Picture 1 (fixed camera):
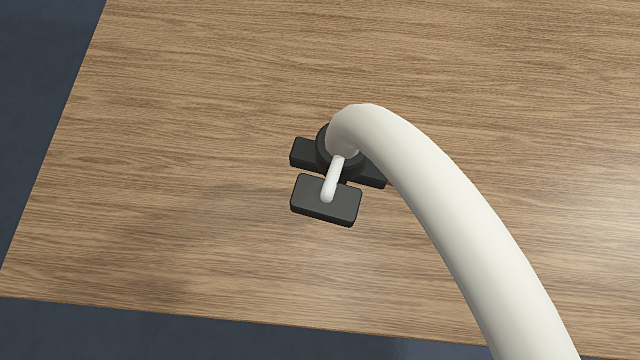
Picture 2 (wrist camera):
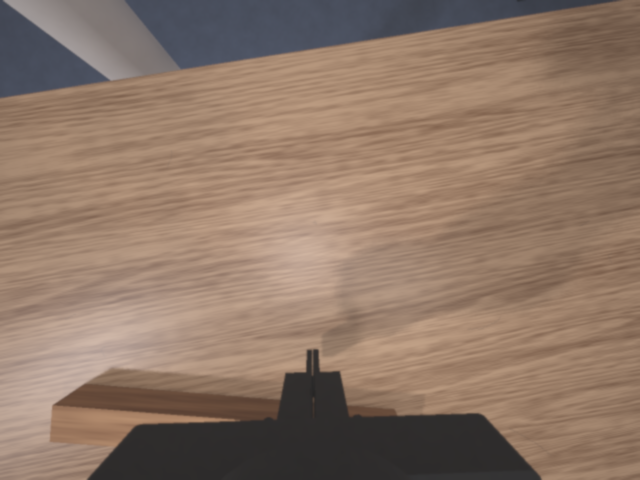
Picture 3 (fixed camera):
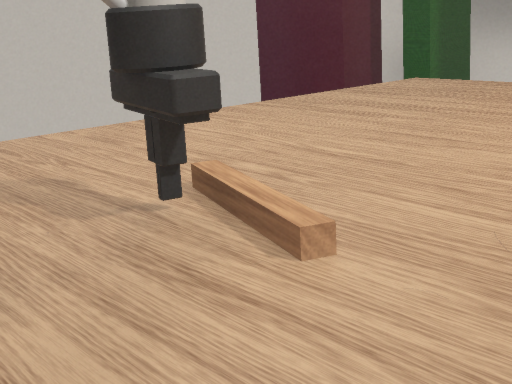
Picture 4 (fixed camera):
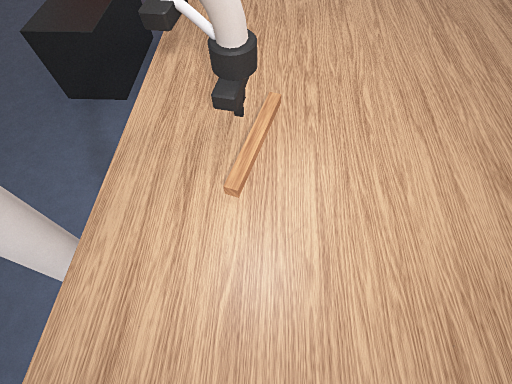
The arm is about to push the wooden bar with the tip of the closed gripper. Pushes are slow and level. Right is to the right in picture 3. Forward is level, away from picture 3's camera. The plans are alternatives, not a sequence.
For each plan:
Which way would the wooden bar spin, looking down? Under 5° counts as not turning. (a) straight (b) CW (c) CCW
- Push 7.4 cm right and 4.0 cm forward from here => b
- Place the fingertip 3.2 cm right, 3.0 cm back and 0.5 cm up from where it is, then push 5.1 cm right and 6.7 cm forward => b
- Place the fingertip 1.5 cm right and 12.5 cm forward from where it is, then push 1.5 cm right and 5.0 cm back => a
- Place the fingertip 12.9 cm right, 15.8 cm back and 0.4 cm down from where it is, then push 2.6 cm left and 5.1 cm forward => a
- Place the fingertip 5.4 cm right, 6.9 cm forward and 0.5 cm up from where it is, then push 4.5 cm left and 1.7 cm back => c
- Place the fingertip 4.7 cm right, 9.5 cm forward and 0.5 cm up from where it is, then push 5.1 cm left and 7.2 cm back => c
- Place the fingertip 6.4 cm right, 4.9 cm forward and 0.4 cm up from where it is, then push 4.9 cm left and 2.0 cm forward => c
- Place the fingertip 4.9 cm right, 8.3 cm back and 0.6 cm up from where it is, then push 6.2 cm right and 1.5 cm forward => c
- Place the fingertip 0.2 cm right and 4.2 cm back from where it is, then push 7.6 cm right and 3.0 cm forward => b
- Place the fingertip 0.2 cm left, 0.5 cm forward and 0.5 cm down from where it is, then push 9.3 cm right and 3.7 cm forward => b
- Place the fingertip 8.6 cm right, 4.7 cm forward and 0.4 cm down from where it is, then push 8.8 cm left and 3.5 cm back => c
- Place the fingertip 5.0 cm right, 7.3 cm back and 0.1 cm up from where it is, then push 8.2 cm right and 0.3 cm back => c
